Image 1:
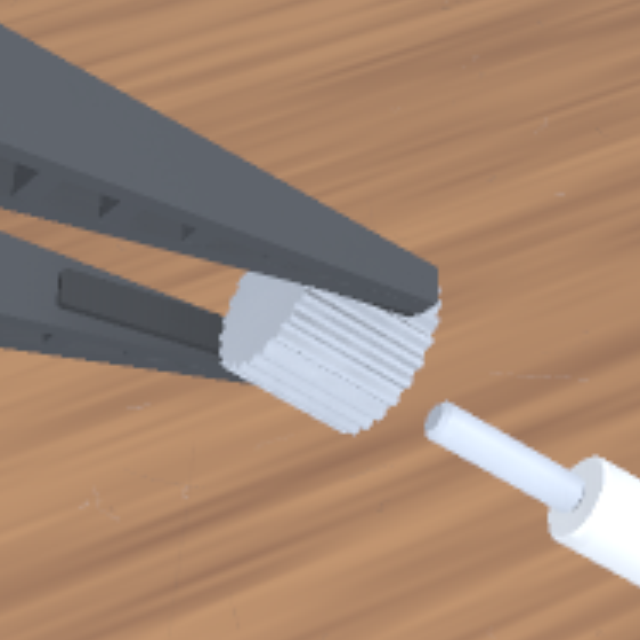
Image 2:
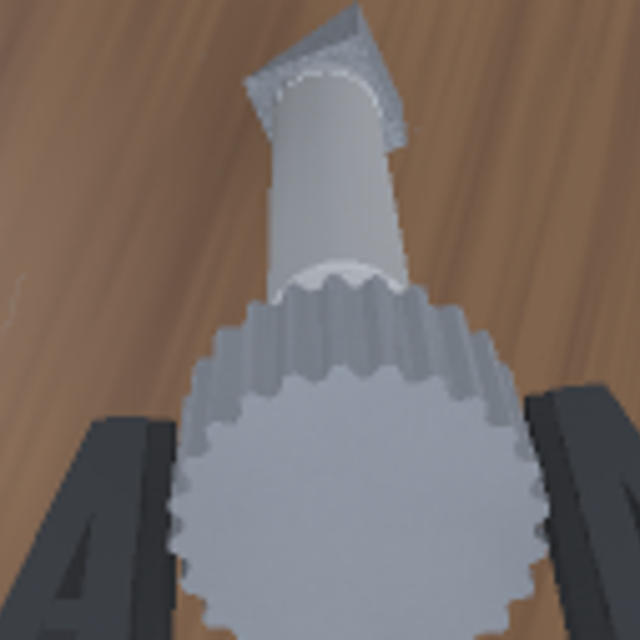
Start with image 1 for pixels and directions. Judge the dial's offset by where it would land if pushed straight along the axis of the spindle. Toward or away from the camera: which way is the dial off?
Away from the camera
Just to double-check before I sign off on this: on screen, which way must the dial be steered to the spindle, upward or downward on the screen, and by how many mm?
Downward, 4.3 mm
